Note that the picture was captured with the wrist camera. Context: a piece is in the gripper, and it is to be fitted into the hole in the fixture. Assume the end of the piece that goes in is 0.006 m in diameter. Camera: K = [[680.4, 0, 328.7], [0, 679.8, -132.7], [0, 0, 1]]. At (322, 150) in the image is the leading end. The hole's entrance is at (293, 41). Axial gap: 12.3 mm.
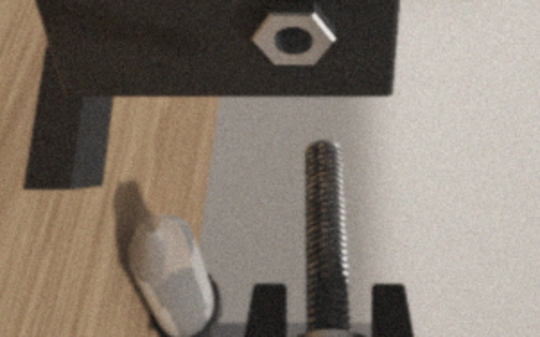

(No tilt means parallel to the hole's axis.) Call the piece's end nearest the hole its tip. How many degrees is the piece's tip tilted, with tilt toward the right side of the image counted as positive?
-2°
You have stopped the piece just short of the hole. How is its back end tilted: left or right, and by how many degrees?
Right, 2°
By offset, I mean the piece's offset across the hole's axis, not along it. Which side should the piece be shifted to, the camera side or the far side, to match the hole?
The camera side, 11.6 mm.
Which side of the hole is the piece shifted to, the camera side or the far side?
The far side, 11.6 mm.
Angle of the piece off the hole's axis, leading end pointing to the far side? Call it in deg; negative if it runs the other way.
-2
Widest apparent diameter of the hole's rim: 40 px
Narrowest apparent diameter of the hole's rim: 28 px
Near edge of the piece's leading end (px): (323, 139)
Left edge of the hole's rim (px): (273, 40)
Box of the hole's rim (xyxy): [273, 26, 313, 54]
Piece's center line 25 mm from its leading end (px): (327, 323)
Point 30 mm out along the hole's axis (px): (283, 214)
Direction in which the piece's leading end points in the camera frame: [-0.03, -0.56, 0.82]
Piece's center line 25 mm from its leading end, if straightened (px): (321, 320)
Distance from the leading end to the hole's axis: 12.8 mm
